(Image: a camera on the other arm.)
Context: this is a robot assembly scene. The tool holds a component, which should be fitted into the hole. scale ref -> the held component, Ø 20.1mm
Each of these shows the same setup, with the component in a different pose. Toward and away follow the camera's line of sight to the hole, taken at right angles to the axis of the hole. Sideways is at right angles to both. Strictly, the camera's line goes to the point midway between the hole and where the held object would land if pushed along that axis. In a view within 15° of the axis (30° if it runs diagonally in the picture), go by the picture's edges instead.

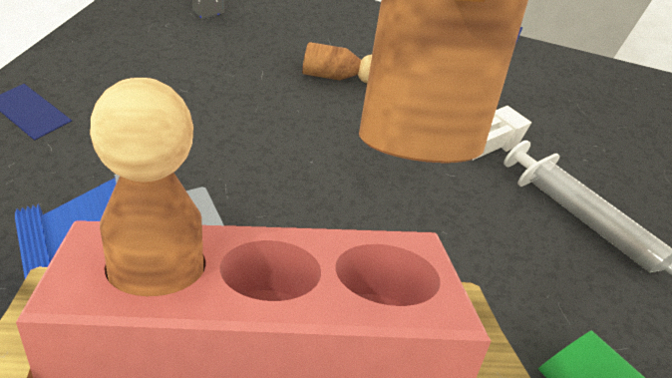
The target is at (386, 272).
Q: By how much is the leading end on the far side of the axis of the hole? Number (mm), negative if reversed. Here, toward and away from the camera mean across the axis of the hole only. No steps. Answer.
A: -3.7

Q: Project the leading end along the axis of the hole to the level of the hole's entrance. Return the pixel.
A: (387, 283)

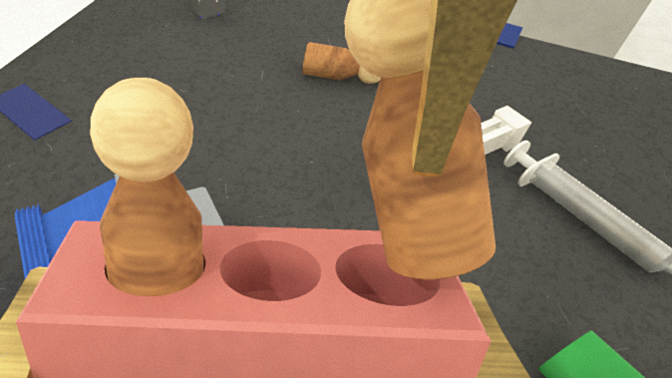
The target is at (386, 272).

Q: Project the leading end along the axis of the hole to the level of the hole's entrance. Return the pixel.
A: (431, 279)

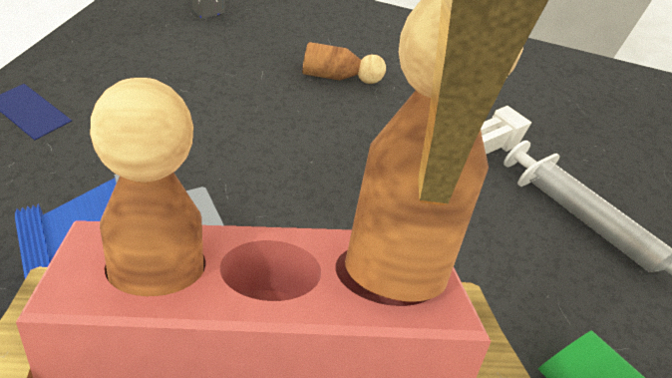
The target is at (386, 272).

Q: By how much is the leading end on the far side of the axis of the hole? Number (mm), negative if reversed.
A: -1.4

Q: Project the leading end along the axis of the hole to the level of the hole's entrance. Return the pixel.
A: (393, 277)

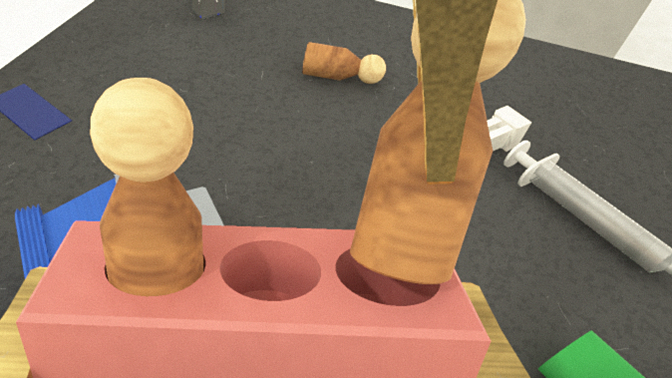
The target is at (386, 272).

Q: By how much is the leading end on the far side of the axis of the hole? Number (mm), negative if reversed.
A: -0.6

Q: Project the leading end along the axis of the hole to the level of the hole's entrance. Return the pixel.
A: (396, 276)

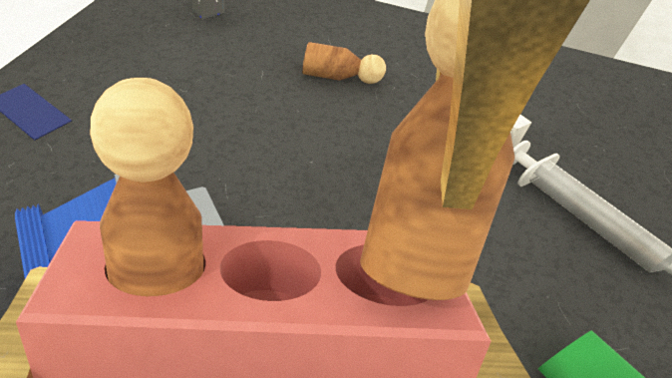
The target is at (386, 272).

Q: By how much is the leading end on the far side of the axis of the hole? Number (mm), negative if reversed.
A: -5.1

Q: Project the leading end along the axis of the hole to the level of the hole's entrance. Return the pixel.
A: (407, 292)

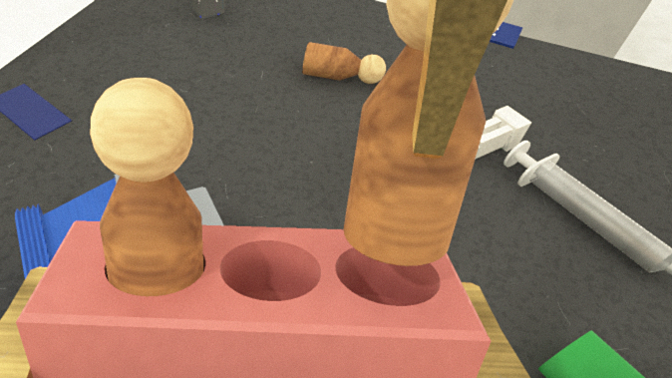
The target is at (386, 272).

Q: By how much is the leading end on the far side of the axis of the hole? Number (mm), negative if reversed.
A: 0.0

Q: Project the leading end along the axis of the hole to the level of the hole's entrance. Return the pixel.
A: (386, 272)

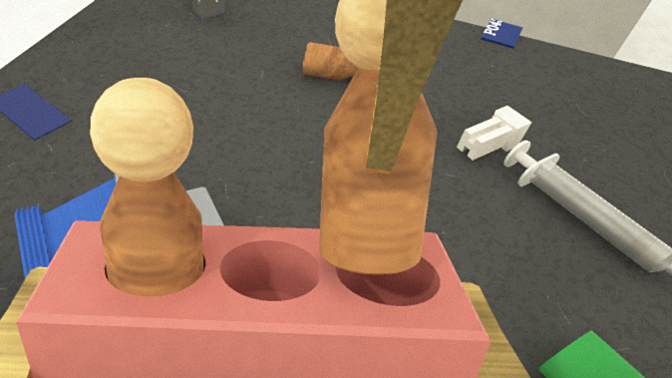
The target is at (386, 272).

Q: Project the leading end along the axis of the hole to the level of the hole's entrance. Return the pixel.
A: (365, 269)

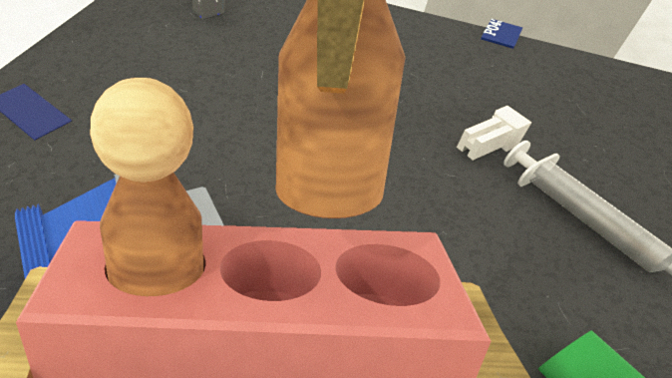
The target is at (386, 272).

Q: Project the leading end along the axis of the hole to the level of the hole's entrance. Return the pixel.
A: (319, 266)
